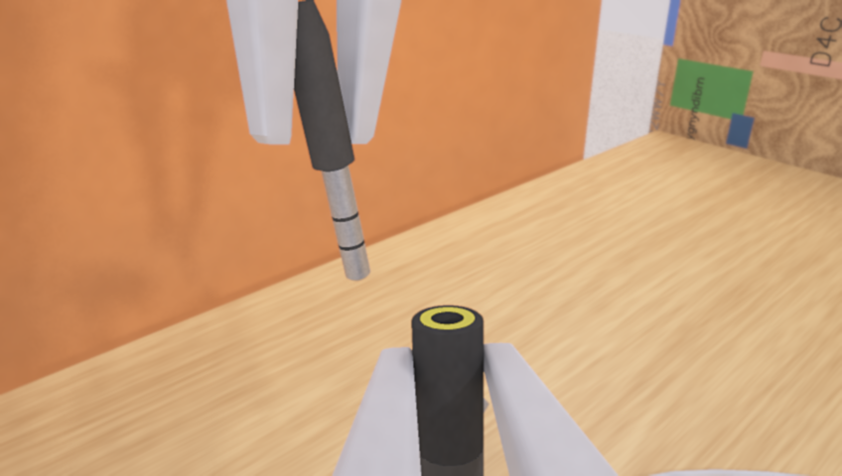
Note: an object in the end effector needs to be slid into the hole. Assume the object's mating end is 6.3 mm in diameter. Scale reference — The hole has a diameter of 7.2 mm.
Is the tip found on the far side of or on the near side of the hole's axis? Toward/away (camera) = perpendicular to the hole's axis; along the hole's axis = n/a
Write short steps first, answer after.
Tip at (358, 276), hole at (447, 318)
Gap along the axis ≈ 1.8 mm
Pushed straight in, it lands at (359, 283)
Its miss has a component of 38.1 px to the far side
Scale that way ≈ 1.6 px/mm
Offset = 38.1 / 1.6 = 23.8 mm
Final answer: far side
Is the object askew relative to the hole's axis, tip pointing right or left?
right
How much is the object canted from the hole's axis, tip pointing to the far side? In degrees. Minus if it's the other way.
10
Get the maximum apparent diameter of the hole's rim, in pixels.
33
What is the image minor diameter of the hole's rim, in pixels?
13
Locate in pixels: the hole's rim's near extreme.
(448, 324)
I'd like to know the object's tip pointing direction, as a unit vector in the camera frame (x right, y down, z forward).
[0.15, 0.89, 0.44]
